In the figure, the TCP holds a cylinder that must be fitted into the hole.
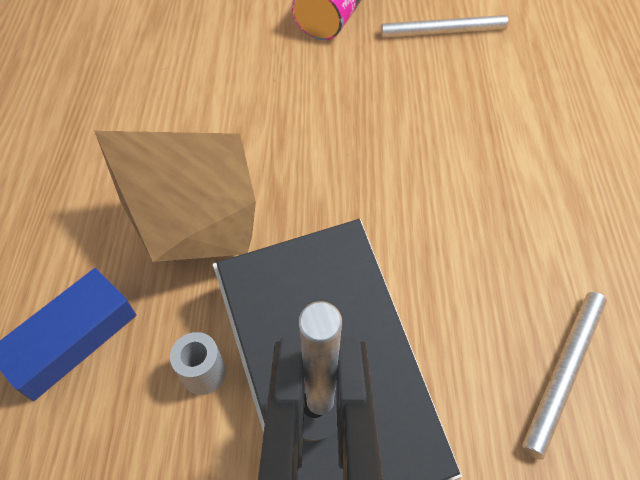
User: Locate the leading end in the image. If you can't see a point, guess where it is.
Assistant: [320, 401]
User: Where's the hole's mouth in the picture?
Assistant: [314, 403]
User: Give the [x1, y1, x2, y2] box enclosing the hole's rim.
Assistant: [300, 389, 327, 417]
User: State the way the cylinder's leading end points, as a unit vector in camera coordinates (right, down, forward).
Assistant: [0.00, 0.45, 0.89]
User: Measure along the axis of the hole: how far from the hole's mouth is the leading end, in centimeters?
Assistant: Hard to tell from nearly end-on: roughly 0.00 to 1.60 cm. A look from the side would settle it.
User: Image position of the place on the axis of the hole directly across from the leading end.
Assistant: [315, 401]
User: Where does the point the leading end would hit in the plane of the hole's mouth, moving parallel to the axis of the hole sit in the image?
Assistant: [318, 403]
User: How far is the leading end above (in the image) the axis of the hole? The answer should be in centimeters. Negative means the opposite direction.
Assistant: +0.01
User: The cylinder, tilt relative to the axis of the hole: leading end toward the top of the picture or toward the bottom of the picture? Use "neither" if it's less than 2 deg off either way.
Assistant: Down
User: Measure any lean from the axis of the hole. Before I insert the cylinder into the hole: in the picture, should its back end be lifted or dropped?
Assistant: Dropped
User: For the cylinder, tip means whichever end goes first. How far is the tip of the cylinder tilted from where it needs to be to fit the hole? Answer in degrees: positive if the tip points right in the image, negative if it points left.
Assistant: +3°
